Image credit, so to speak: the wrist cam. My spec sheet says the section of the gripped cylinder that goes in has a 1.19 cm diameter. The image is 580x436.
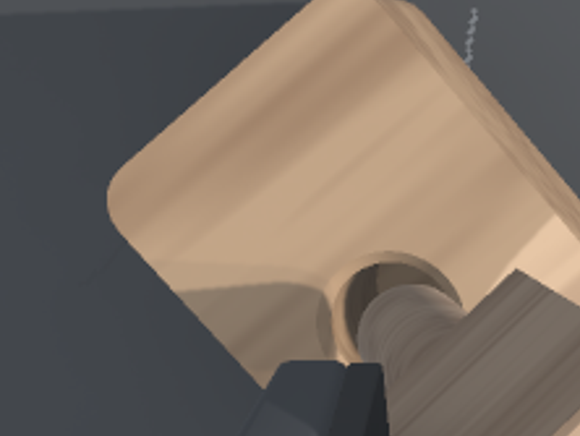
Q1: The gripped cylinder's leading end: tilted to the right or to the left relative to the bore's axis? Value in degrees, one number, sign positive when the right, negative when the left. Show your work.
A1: Leading end at [412, 338]
30 mm back along its center line: [461, 390]
If it were straight, that would be at [372, 390]
The difference has a component of 87.5 px to the right
At about 10.94 px/mm, that's 87.5 / 10.94 = 8.0 mm
Its back end leans asin(8.0 / 30) = 15° that way, so its leading end points to the left
=> -15
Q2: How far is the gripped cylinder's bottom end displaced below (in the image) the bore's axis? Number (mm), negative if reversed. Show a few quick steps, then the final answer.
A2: Leading end at [412, 338], bore at [391, 325]
Gap along the axis ≈ 10.4 mm
Pushed straight in, it lands at [423, 324]
Its miss has a component of 0.9 px toward the top of the picture
Scale that way ≈ 8.72 px/mm
Offset = 0.9 / 8.72 = 0.1 mm
=> -0.1
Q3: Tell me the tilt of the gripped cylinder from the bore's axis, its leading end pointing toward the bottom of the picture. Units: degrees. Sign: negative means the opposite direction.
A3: -1
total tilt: 15°
